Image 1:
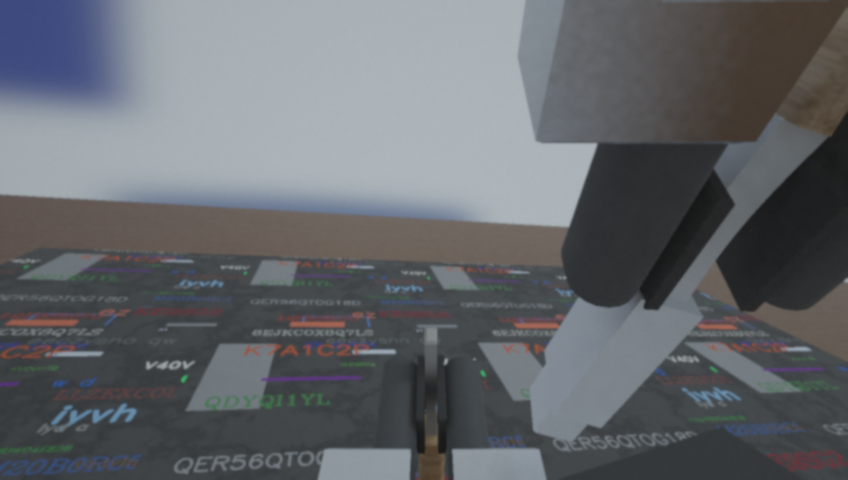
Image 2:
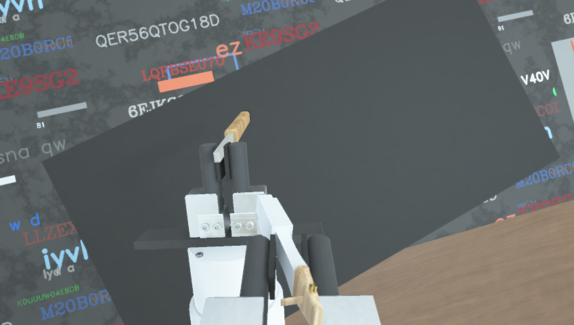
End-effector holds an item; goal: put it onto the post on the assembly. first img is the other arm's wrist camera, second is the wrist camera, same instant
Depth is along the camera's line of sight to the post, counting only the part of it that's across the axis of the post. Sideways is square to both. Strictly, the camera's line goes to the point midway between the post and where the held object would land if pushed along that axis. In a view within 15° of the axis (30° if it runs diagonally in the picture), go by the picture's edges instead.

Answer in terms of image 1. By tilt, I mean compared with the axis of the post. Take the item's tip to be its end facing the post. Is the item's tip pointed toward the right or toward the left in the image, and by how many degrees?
Toward the left, 15°
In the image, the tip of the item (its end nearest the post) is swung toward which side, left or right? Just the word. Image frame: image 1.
left
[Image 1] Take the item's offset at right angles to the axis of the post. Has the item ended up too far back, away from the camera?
No
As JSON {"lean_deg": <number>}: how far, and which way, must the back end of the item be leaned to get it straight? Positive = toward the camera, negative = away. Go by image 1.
{"lean_deg": 3}
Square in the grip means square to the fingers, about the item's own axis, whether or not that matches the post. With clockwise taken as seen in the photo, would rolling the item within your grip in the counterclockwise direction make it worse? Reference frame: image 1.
No
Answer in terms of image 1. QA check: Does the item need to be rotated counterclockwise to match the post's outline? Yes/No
Yes
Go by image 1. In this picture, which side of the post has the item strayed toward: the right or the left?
It has strayed toward the right.
